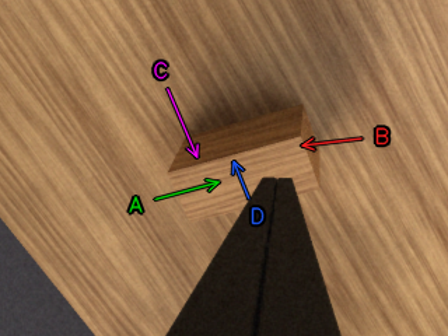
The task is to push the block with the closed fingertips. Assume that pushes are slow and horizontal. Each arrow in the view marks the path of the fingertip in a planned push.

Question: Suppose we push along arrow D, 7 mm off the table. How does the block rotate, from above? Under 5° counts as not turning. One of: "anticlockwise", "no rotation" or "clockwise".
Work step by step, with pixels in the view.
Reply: The push goes from (248, 198) to (233, 161).
In the view, it goes mostly up.
The center of mass is at (248, 161). Projected to the push's height, it's at (251, 149).
The push's line passes left of the center of mass.
Pushing up, left of the center of mass, turns it clockwise.
Answer: clockwise
